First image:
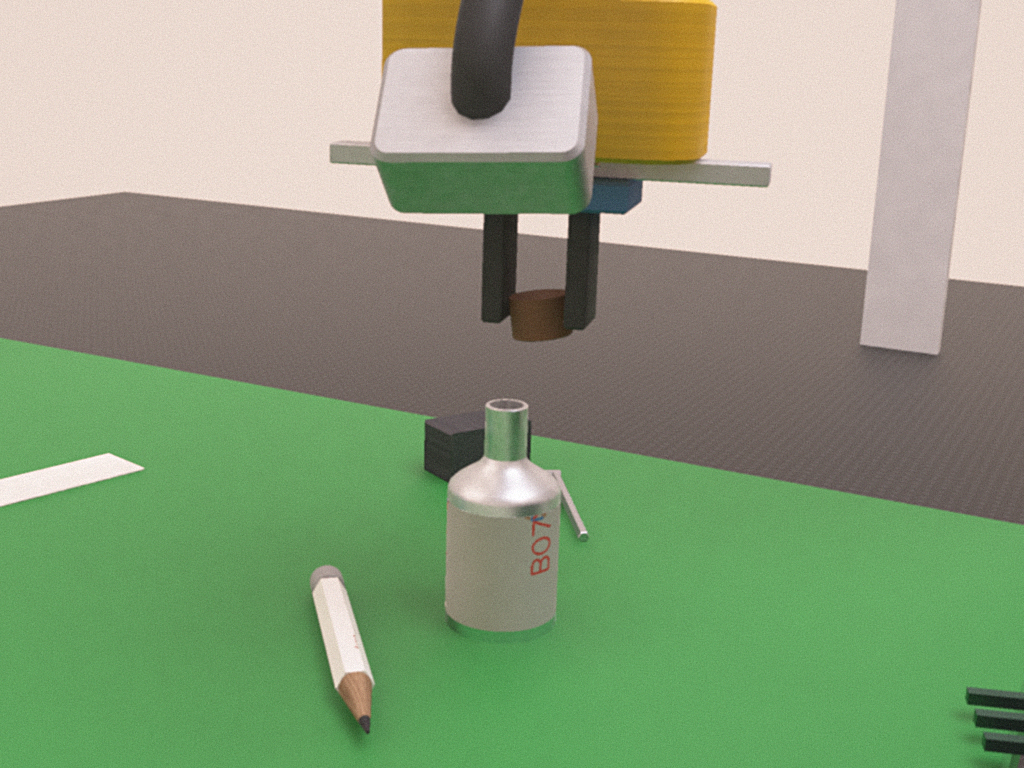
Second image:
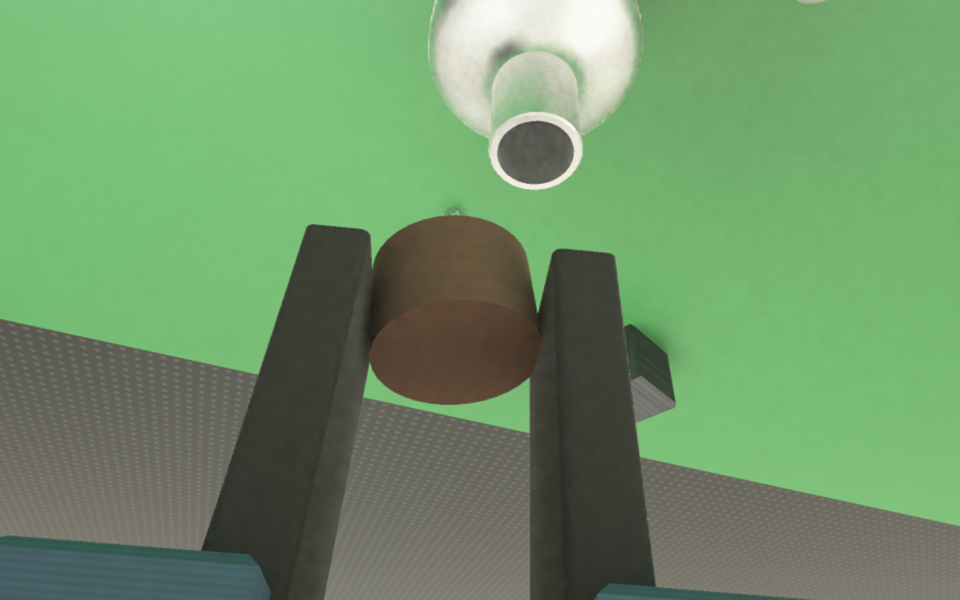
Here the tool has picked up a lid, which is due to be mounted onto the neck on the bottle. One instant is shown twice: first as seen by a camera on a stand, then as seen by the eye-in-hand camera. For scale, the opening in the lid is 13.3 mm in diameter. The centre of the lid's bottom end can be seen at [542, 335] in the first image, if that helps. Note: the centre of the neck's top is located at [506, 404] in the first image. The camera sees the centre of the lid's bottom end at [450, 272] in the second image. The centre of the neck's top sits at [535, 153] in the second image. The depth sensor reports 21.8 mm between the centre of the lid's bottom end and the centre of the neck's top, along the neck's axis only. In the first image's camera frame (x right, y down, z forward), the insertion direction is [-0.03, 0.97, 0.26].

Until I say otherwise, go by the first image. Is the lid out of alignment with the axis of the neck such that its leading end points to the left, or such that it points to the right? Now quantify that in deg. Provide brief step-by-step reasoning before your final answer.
Leading end at [542, 335]
10 mm back along its center line: [539, 301]
If it were straight, that would be at [544, 302]
The difference has a component of 4.3 px to the left
At about 3.41 px/mm, that's 4.3 / 3.41 = 1.3 mm
Its tail end leans asin(1.3 / 10) = 7° that way, so its leading end points to the right
Answer: 7 degrees right
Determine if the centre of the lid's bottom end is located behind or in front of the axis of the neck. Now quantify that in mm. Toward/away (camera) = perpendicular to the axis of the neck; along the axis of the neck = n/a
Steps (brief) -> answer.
The first image: leading end at [542, 335], neck at [506, 404]
The second image: leading end at [450, 272], neck at [535, 153]
Let g be the gap along the axis, d the offset away from the first image's camera, and s the offset to the right in the first image
s ≈ 9.9 mm
In the first image it looks 20.8 mm out along the axis: 0.96 g + 0.27 d = 20.8
In the second image it looks 13.0 mm out along the axis: 0.59 g + 0.81 d + 0.05 s = 13.0
Solving: g = 21.8 mm, d = -0.4 mm
Answer: 0.4 mm in front
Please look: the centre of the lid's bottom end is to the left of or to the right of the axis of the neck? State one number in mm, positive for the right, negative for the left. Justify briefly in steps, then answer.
Leading end at [542, 335], neck at [506, 404]
Gap along the axis ≈ 21.8 mm
Pushed straight on, it lands at [539, 406]
Its miss has a component of 33.1 px to the right
Scale that way ≈ 3.34 px/mm
Offset = 33.1 / 3.34 = 9.9 mm
Answer: 9.9
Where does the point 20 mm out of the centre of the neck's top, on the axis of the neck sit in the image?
[509, 339]
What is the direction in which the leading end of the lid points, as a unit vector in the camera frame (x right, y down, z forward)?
[0.10, 0.97, 0.23]
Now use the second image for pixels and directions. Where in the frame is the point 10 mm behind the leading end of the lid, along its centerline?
[456, 340]
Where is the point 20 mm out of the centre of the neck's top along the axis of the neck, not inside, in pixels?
[536, 258]
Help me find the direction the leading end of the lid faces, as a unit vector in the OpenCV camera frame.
[-0.08, -0.75, 0.66]
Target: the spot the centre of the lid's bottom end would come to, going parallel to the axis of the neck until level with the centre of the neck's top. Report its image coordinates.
[462, 157]
